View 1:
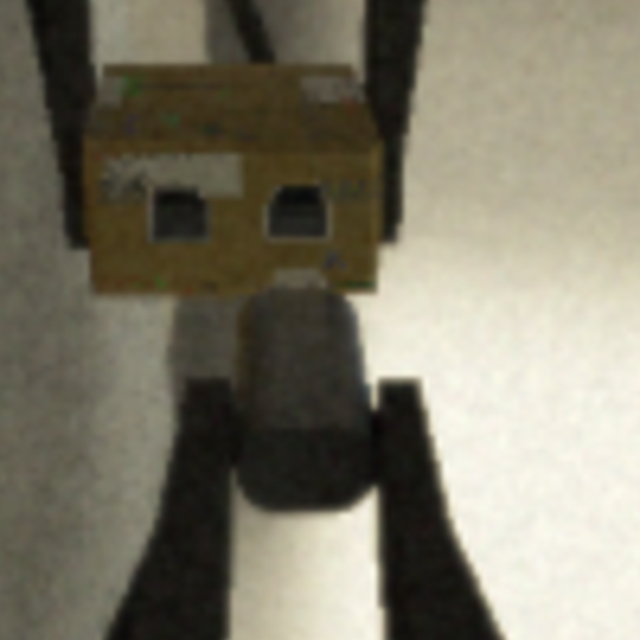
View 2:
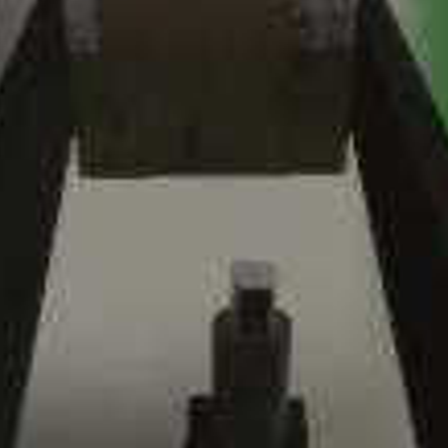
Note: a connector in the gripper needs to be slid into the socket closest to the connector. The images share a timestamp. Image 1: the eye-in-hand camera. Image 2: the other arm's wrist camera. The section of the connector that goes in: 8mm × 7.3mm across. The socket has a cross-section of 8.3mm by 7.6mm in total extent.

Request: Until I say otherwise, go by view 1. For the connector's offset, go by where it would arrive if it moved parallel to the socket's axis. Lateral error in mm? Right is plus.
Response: -2.0 mm
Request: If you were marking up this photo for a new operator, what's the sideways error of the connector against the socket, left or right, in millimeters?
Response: Left, 2.0 mm
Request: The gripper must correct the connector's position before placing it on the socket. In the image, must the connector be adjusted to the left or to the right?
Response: To the right
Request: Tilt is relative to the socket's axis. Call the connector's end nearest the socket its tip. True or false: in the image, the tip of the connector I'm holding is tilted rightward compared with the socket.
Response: True
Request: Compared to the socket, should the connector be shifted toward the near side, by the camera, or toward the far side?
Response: Toward the near side, 1.7 mm.
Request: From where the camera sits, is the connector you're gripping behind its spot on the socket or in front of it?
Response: Behind
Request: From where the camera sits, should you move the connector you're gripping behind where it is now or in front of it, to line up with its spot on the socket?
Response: In front
